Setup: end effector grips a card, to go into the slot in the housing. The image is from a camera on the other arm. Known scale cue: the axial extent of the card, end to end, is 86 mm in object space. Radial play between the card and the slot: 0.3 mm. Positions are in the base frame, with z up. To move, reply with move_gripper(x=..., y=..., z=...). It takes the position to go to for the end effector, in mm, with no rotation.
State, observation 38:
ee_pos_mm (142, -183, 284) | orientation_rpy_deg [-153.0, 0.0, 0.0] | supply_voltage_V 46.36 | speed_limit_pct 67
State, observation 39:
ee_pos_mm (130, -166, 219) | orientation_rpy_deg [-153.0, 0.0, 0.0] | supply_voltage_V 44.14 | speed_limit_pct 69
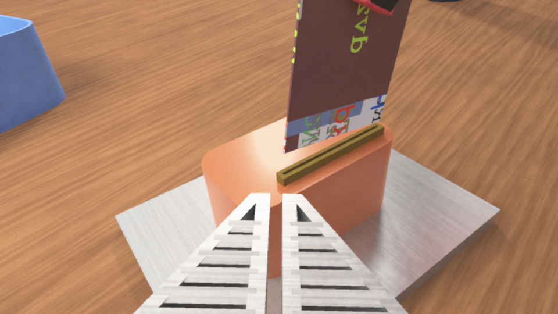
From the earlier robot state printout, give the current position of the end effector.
(130, -166, 219)
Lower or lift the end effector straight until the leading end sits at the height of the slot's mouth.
move_gripper(x=130, y=-166, z=212)
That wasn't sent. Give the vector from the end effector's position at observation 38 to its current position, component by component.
(-12, 17, -65)
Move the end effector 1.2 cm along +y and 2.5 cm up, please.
move_gripper(x=130, y=-154, z=244)
